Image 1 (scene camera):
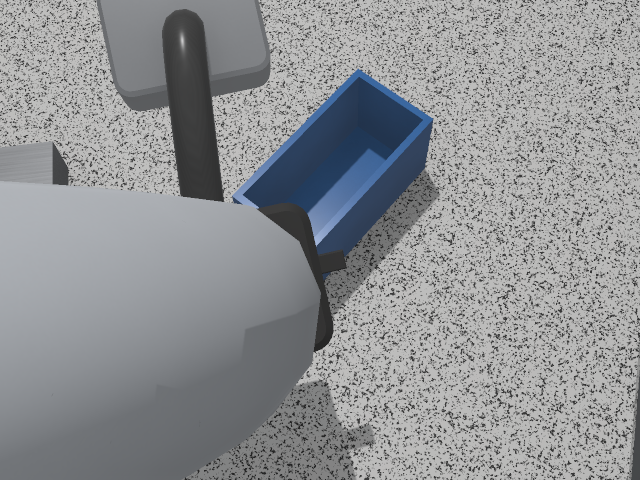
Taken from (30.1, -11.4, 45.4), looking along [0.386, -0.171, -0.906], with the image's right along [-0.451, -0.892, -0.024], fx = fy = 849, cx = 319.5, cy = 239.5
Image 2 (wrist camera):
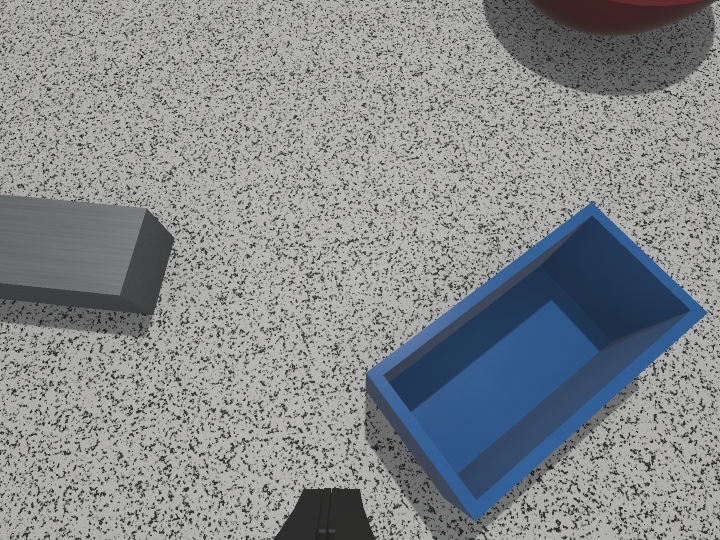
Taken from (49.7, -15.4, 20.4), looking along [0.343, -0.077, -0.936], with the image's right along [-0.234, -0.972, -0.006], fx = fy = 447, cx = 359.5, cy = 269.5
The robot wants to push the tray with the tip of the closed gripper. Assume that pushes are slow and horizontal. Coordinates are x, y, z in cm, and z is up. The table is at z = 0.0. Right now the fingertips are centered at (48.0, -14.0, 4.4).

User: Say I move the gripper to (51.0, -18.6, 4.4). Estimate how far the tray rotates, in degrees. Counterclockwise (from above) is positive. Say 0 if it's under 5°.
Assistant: -7
